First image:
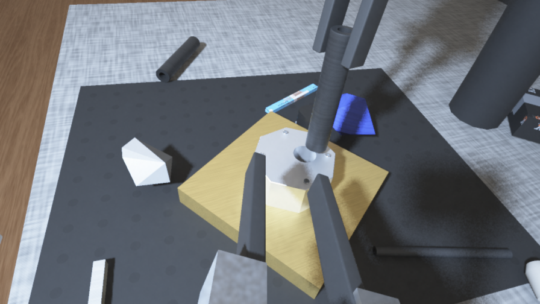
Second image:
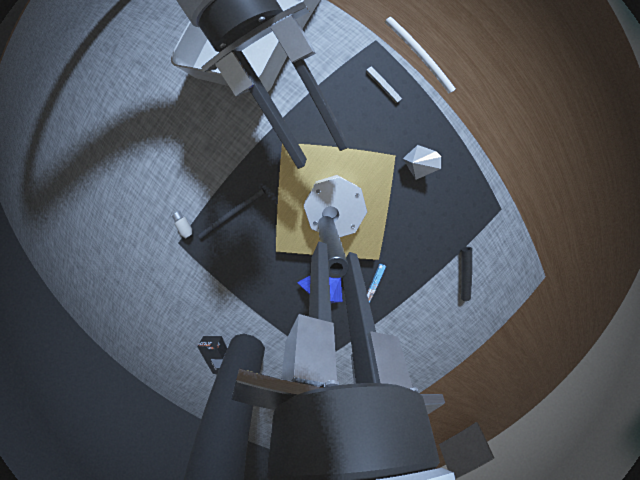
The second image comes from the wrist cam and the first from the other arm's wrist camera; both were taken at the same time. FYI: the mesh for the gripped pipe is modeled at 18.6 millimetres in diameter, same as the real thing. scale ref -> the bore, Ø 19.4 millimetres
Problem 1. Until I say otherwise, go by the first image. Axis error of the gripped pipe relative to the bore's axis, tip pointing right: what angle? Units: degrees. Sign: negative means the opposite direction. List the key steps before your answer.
Tip at (316, 145)
50 mm back along its center line: (329, 93)
If it were straight, that would be at (329, 96)
The difference has a component of 1.7 px left
At about 1.38 px/mm, that's 1.7 / 1.38 = 1.2 mm
Its rear end leans asin(1.2 / 50) = 1° that way, so its tip points right
Answer: 1
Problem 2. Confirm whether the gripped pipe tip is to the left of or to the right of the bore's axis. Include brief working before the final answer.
Tip at (316, 145), bore at (304, 153)
Gap along the axis ≈ 5.8 mm
Pushed straight in, it lands at (314, 150)
Its miss has a component of 8.7 px right
Scale that way ≈ 1.19 px/mm
Offset = 8.7 / 1.19 = 7.3 mm
Answer: Right
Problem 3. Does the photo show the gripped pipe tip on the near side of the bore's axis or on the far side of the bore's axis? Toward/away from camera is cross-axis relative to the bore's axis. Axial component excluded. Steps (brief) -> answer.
The first image: tip at (316, 145), bore at (304, 153)
The second image: tip at (326, 224), bore at (330, 214)
Let g be the gap along the axis, d the offset away from the first image's camera, and s the offset to the right in the first image
s ≈ 7.3 mm
In the first image it looks 9.3 mm out along the axis: 0.71 g + 0.7 d - 0.01 s = 9.3
In the second image it looks 8.7 mm out along the axis: 0.23 g + 0.97 d = 8.7
Solving: g = 5.7 mm, d = 7.6 mm
Answer: Far side
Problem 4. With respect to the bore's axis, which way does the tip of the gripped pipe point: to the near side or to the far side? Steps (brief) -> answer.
If it were straight, the gripped pipe would be seen about 47° from end-on
It's seen about 52° from end-on
Its rear end leans 52 - 47 = 5° to the far side, so its tip points to the near side
Answer: Near side
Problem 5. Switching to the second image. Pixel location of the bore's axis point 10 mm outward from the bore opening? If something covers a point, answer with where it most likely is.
(331, 216)
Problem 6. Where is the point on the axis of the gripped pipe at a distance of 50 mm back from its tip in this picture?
(330, 242)
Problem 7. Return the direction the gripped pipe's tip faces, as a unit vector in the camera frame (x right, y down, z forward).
[-0.06, -0.40, 0.92]
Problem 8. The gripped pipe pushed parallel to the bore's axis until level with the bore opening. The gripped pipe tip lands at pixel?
(325, 222)
